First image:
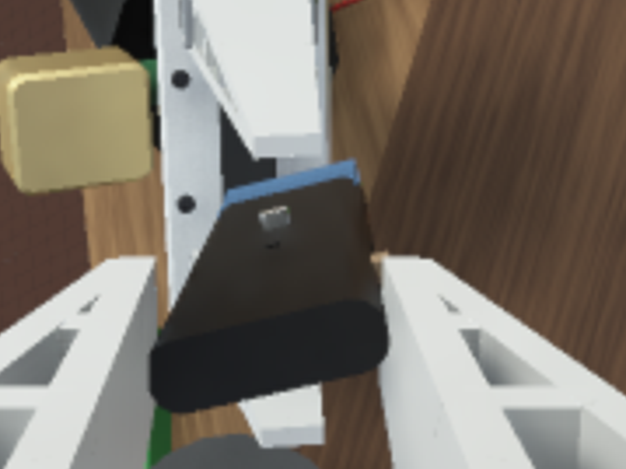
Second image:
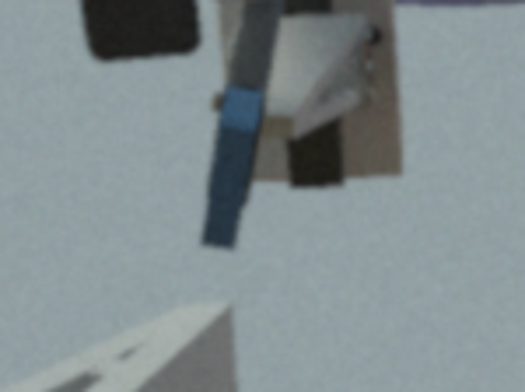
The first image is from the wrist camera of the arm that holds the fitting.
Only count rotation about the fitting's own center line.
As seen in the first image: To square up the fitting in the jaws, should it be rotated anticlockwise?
no

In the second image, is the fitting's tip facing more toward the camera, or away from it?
toward
